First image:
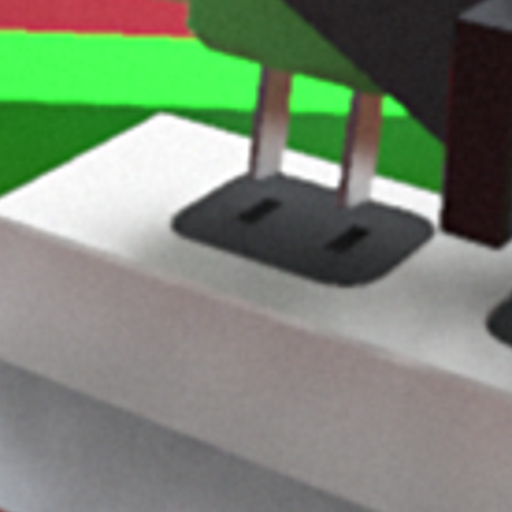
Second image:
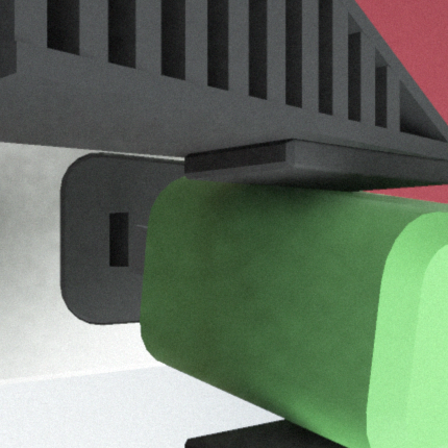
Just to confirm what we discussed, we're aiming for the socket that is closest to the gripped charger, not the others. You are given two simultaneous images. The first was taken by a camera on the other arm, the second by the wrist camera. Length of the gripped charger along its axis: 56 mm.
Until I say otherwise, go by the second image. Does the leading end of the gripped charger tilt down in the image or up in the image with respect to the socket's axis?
Up
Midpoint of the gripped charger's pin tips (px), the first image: (307, 190)
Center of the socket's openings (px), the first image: (302, 224)
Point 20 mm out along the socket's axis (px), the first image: (310, 69)
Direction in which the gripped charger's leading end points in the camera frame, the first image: [-0.12, 0.98, 0.16]
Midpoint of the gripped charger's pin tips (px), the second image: (178, 248)
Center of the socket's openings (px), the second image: (161, 239)
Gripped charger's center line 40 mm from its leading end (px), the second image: (383, 304)
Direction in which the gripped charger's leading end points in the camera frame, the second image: [-0.75, -0.16, 0.64]
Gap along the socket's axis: 0.0039 m
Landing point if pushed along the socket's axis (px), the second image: (163, 248)
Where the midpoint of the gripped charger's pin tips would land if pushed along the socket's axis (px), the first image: (306, 220)
